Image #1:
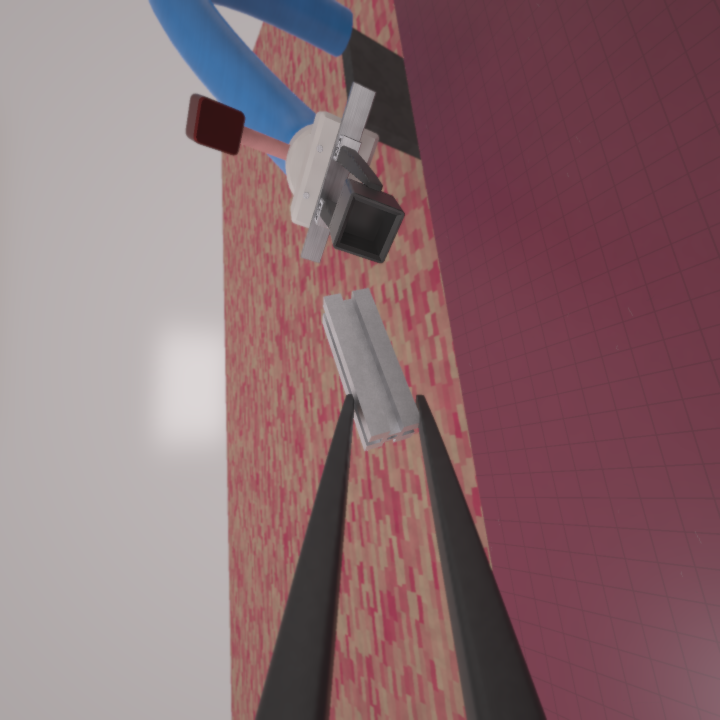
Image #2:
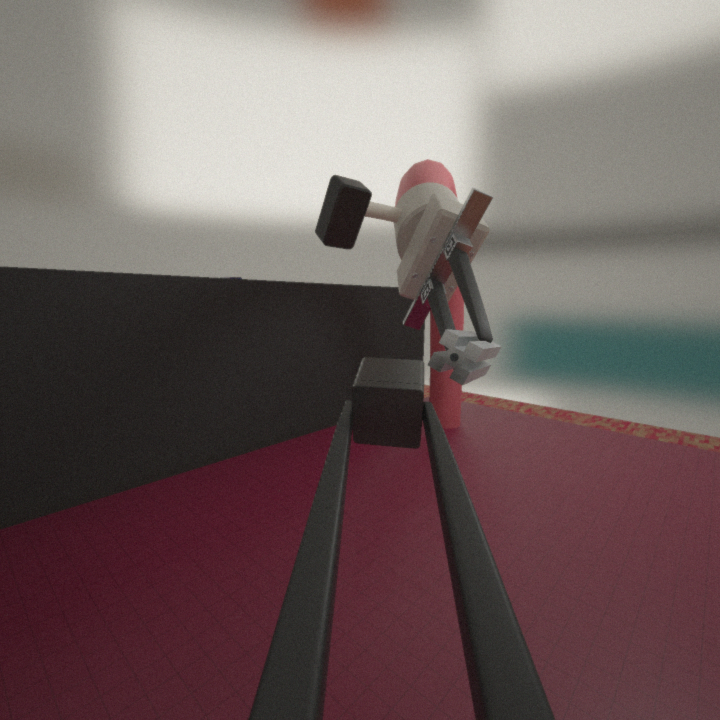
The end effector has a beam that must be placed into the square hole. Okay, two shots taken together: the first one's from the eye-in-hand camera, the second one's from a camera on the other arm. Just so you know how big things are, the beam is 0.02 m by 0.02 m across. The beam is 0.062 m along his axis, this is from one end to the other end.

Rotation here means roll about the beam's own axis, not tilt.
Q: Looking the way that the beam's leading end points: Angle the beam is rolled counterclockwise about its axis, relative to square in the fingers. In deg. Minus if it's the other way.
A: -8
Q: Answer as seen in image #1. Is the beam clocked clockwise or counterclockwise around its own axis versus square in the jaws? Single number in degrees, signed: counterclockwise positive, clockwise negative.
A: -8
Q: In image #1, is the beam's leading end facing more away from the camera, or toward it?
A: away
